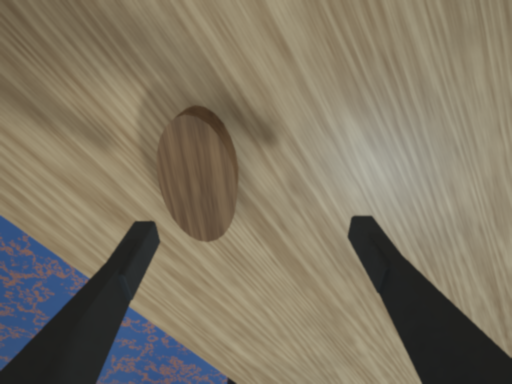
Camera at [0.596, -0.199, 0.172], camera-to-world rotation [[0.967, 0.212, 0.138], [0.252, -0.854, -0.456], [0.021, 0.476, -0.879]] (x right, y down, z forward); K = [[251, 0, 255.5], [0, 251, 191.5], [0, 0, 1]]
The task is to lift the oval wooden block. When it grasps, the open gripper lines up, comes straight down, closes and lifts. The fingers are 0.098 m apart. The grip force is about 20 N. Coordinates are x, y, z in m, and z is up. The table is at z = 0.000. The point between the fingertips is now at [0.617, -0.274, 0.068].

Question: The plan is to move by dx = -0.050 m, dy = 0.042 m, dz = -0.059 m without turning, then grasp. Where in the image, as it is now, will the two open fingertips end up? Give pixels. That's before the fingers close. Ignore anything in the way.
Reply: [110, 103] and [270, 100]

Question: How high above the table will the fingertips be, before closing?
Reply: 0.009 m

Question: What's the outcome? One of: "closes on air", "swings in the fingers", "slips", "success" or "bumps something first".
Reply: slips

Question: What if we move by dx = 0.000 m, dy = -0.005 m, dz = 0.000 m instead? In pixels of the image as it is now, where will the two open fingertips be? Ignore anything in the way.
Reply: [157, 239] and [344, 234]

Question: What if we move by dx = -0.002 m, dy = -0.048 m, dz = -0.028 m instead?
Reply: [162, 260] and [303, 257]
